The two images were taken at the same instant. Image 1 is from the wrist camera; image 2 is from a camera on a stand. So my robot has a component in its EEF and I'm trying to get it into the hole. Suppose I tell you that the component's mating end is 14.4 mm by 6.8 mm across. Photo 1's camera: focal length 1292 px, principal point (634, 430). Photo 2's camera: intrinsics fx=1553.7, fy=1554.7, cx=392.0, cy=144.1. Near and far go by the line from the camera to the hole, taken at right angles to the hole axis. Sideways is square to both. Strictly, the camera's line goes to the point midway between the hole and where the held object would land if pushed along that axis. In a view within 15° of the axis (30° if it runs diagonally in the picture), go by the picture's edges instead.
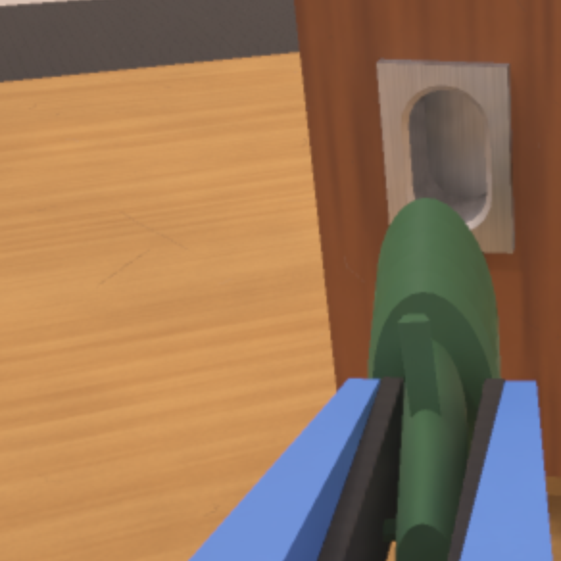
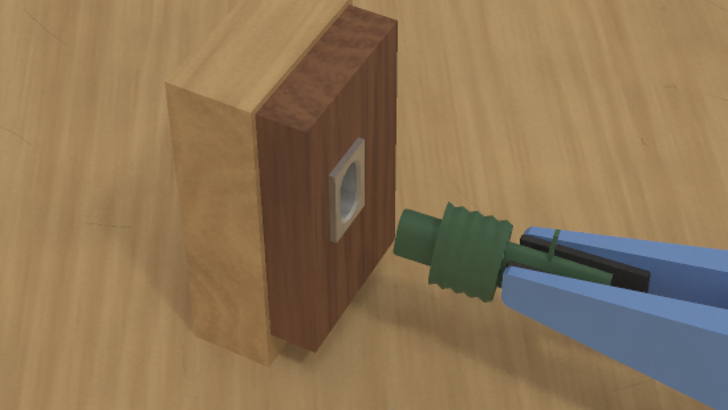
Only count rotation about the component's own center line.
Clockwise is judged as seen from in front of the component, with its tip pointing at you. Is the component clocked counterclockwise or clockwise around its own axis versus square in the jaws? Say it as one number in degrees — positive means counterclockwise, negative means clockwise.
-2

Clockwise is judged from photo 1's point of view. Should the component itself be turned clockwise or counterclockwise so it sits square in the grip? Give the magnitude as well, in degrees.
2° clockwise

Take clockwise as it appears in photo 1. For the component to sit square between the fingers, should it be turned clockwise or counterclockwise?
clockwise
